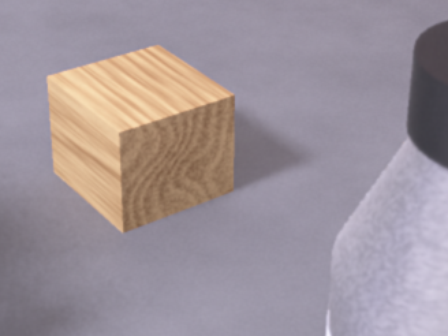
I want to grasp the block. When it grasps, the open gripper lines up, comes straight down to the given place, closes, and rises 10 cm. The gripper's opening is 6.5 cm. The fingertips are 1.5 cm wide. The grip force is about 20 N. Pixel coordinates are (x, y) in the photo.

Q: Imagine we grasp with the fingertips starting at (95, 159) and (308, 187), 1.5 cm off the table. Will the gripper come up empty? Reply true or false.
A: true
